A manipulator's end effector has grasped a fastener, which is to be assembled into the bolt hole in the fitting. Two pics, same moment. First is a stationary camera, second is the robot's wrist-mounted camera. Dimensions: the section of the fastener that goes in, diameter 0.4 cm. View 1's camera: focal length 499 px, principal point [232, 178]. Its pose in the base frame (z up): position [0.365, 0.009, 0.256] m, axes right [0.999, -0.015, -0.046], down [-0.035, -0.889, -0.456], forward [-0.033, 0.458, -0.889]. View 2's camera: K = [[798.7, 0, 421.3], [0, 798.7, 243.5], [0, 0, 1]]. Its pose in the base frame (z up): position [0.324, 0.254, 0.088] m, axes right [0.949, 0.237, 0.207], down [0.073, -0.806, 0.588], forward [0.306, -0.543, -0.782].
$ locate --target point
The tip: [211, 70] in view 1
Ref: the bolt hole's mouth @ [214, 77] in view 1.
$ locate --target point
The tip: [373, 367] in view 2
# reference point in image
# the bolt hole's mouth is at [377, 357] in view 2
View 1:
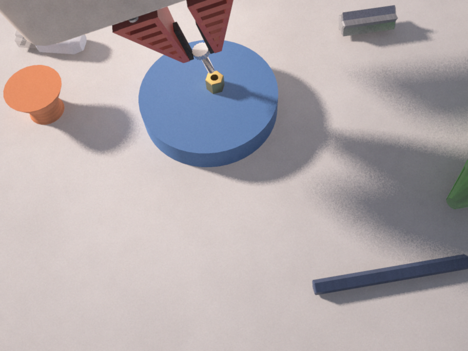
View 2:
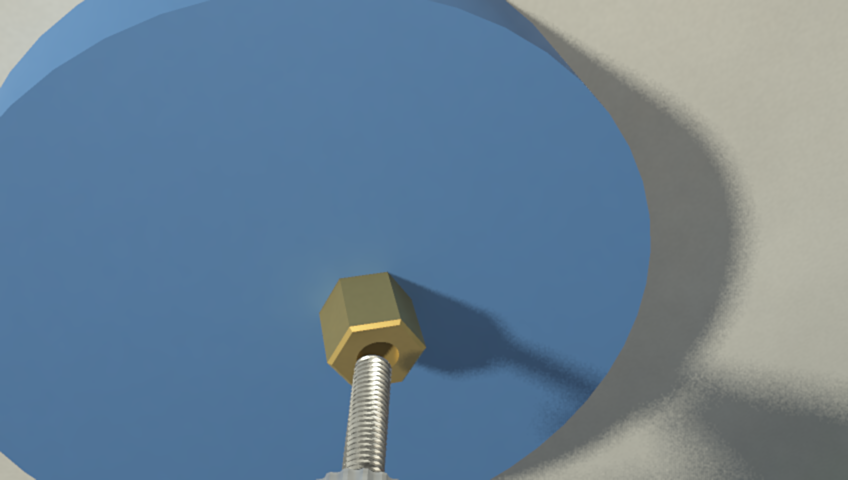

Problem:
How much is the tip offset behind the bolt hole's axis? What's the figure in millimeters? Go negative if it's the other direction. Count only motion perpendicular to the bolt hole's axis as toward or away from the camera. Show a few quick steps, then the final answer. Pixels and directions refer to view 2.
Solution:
View 2: tip at [373, 367], bolt hole at [377, 357]
View 1: tip at [211, 70], bolt hole at [214, 77]
Let g be the gap along the axis, d the offset away from view 2's camera, and s the offset to the right in view 2
s ≈ -0.7 mm
In view 2 it looks 0.9 mm out along the axis: 0.71 g + 0.7 d = 0.9
In view 1 it looks 3.9 mm out along the axis: 0.63 g - 0.75 d + 0.21 s = 3.9
Solving: g = 3.6 mm, d = -2.4 mm
Answer: -2.4
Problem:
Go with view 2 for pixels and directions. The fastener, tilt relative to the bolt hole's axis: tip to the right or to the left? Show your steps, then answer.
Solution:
Tip at [373, 367]
10 mm back along its center line: [365, 443]
If it were straight, that would be at [390, 442]
The difference has a component of 23.6 px to the left
At about 10.58 px/mm, that's 23.6 / 10.58 = 2.2 mm
Its tail end leans asin(2.2 / 10) = 13° that way, so its tip points to the right
Answer: right
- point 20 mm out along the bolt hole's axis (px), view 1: [211, 54]
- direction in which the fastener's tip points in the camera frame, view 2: [0.02, -0.59, 0.81]
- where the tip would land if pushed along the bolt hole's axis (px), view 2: [367, 344]
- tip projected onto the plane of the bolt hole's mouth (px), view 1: [211, 74]
